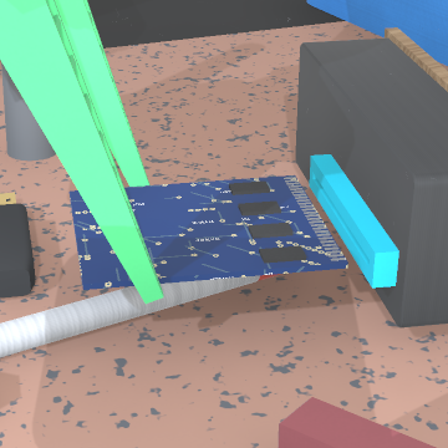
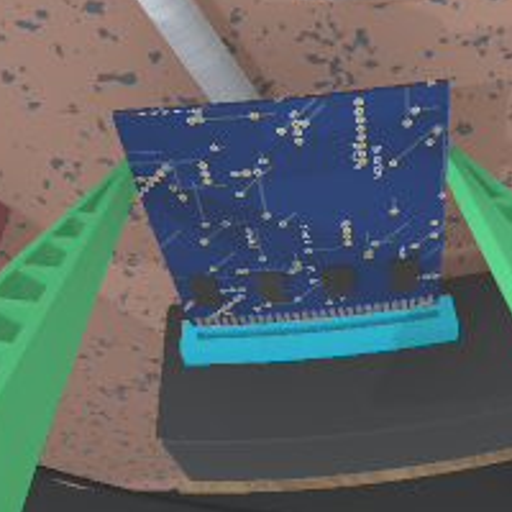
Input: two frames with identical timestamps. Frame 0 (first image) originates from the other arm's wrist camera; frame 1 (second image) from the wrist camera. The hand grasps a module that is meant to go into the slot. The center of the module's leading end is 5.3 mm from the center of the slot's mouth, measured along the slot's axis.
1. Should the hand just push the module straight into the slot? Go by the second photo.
Yes. It's lined up and straight, so push it straight in.
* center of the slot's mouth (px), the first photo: (338, 216)
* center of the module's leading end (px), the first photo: (319, 217)
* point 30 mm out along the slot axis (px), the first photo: (229, 224)
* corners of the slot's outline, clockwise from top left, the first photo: (313, 172), (369, 259), (368, 266), (313, 179)
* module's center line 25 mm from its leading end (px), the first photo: (228, 224)
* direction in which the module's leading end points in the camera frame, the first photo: [0.99, -0.09, 0.13]
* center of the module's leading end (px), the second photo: (314, 317)
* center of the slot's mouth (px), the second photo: (317, 328)
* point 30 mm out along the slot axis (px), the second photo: (304, 253)
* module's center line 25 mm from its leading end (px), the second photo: (303, 252)
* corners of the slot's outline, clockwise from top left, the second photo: (198, 331), (436, 309), (438, 316), (198, 339)
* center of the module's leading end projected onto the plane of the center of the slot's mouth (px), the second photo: (316, 328)
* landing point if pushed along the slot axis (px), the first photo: (339, 216)
